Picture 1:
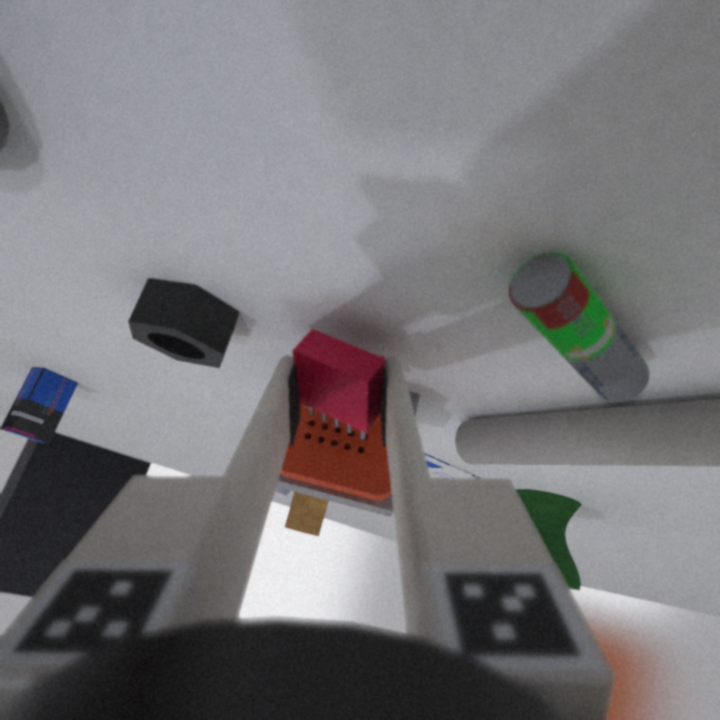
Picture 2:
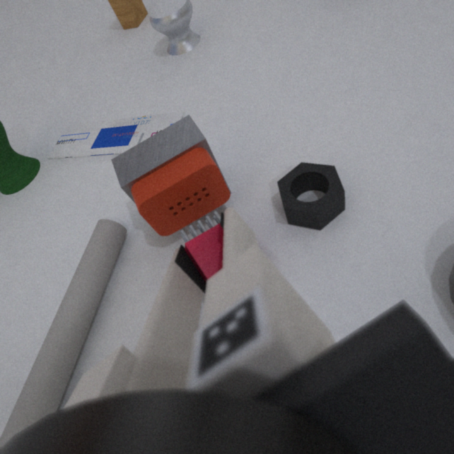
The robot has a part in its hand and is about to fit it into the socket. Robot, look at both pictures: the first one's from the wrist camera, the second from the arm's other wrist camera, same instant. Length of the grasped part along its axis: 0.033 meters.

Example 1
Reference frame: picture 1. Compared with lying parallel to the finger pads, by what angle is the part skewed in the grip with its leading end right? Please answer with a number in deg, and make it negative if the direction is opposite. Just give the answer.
0.0
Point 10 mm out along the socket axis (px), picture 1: (334,429)
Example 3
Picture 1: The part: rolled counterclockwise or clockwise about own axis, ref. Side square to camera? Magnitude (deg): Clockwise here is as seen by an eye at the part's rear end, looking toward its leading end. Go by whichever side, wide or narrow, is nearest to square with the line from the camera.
Clockwise, 32.1 degrees
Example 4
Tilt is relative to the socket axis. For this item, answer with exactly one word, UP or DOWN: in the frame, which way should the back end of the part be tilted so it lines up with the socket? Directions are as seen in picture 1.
DOWN
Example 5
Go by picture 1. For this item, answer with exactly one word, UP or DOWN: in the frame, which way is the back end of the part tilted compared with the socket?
UP
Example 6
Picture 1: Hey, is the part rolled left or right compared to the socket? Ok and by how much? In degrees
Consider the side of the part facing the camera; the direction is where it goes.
Left, 15.0 degrees
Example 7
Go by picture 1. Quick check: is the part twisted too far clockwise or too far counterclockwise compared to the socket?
clockwise
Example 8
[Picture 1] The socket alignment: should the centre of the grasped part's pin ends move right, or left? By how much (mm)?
Left, 2 mm
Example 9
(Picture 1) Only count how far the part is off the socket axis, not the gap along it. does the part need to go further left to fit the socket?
yes
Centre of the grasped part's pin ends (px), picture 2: (198,223)
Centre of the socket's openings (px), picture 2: (189,202)
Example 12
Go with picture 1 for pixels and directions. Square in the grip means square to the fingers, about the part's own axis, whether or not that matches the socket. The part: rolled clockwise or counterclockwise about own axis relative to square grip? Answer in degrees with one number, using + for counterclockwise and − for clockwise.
-29.0
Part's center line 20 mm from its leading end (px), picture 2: (219,253)
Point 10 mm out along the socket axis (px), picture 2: (196,214)
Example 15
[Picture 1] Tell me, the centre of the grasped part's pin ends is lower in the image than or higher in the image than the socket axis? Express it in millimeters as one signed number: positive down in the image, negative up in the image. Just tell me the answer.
-3
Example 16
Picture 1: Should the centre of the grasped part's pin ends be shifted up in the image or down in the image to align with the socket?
Down
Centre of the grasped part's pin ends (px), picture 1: (340,419)
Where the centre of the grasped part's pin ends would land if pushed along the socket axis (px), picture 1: (341,428)
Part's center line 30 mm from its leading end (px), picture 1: (338,361)
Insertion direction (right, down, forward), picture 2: [-0.41, -0.69, 0.60]
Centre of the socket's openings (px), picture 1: (336,436)
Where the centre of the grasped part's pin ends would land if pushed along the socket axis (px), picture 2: (190,206)
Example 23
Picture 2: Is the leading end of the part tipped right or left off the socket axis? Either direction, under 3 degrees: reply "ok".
Left
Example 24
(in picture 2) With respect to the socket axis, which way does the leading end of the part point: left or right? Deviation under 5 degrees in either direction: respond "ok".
Left
